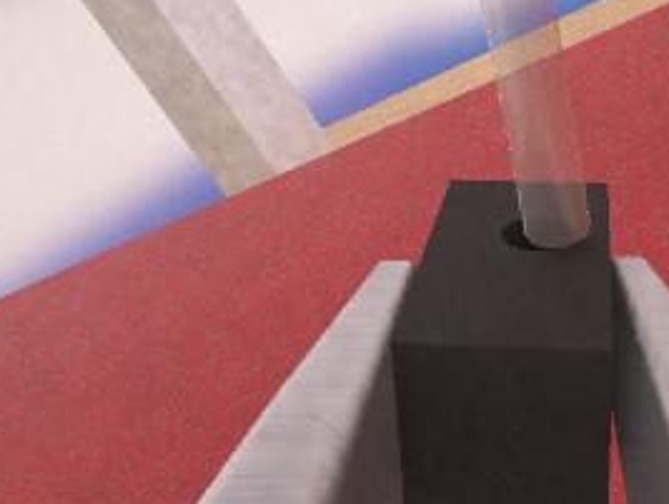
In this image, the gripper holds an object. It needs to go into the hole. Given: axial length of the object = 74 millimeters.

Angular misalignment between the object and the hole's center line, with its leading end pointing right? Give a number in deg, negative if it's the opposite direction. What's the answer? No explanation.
9
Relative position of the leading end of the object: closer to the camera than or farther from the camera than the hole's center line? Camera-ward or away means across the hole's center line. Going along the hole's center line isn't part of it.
closer
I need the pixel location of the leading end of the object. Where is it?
(558, 233)
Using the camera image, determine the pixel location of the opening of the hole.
(536, 233)
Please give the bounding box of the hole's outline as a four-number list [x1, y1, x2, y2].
[501, 216, 572, 251]
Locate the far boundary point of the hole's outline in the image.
(537, 216)
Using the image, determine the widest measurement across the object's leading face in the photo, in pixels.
59 px
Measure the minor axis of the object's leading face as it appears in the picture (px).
26 px
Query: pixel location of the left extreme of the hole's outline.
(501, 233)
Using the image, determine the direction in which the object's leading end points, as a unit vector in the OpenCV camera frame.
[0.17, 0.92, 0.34]
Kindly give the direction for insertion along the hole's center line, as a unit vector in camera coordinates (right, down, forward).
[0.01, 0.92, 0.39]
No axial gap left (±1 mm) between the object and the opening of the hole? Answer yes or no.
yes
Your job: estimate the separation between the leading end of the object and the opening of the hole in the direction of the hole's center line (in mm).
0.8 mm
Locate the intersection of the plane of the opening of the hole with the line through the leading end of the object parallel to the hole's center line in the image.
(558, 239)
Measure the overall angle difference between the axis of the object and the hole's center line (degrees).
9°
